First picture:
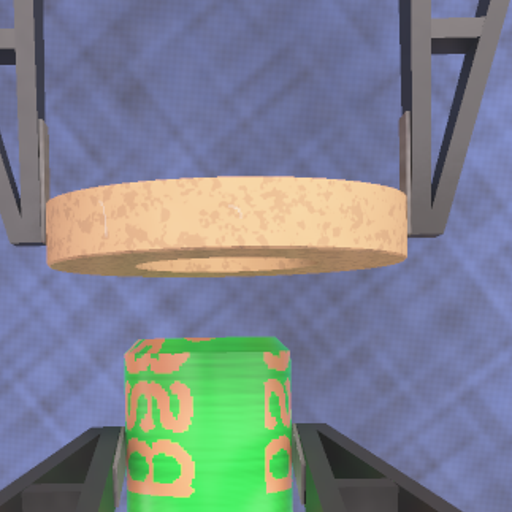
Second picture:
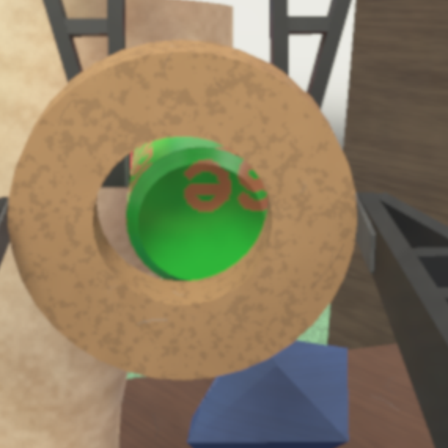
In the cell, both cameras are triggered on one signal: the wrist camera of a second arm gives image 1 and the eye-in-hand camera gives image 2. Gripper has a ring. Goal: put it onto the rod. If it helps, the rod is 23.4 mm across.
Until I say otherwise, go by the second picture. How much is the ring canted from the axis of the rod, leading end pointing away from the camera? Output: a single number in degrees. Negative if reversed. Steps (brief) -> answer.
If it were straight, the ring would be seen about 20° from end-on
It's seen about 20° from end-on
Its tail end leans 20 - 20 = 0°
=> 0

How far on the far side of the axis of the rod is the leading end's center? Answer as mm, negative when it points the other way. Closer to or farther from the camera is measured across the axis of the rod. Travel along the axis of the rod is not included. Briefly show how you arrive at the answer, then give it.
The second picture: leading end at [182, 202], rod at [200, 223]
The first picture: leading end at [226, 265], rod at [206, 338]
Let g be the gap along the axis, d the offset away from the second picture's camera, and s the offset to the right in the second picture
s ≈ -2.7 mm
In the second picture it looks -3.1 mm out along the axis: 0.35 g + 0.93 d + 0.02 s = -3.1
In the first picture it looks 9.8 mm out along the axis: 1.0 g - 0.01 d = 9.8
Solving: g = 9.7 mm, d = -6.9 mm
=> -6.9

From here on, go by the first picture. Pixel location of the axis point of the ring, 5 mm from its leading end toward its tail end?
[225, 227]

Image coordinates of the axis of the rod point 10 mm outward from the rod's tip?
[205, 267]

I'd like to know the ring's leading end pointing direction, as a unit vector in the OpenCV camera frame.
[0.02, 1.00, 0.03]

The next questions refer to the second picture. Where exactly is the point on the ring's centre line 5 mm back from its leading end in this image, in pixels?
[182, 214]

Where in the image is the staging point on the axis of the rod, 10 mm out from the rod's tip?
[202, 247]

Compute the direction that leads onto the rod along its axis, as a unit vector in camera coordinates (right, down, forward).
[-0.01, -0.27, 0.96]

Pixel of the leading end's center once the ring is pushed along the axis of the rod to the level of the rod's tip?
[182, 181]

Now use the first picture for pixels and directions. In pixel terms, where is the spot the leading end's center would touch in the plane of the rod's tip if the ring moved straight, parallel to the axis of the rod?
[227, 337]
